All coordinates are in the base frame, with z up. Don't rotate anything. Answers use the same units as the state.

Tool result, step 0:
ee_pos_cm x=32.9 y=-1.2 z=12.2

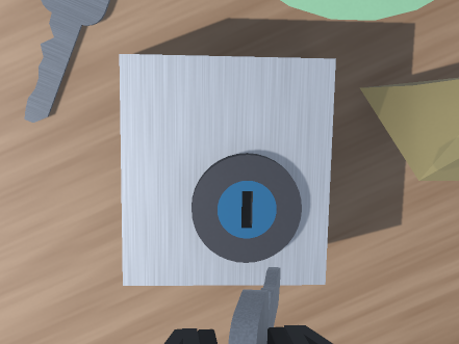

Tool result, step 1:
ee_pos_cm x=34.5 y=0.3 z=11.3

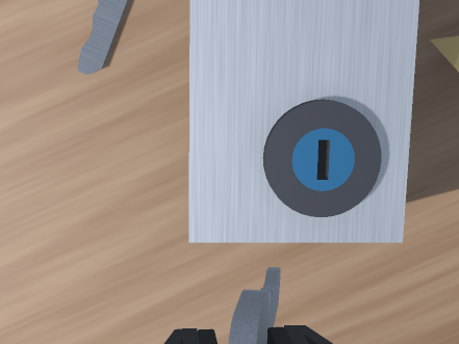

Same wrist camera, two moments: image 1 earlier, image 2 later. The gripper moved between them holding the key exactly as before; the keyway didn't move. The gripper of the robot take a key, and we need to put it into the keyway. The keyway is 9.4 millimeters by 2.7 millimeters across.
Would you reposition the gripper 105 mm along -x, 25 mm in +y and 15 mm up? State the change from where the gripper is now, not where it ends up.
x=-10.5 y=2.5 z=1.5
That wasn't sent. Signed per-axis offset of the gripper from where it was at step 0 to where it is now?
x=1.6 y=1.5 z=-0.9
